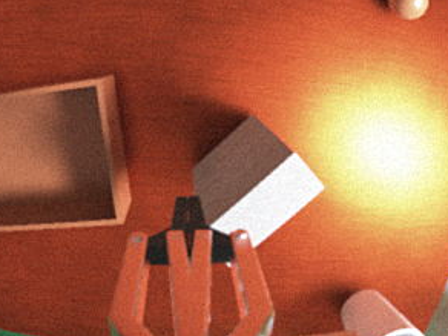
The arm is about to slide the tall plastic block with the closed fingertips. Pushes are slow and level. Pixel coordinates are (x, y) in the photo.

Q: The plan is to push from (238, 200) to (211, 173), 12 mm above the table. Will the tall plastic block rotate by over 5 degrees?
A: Yes
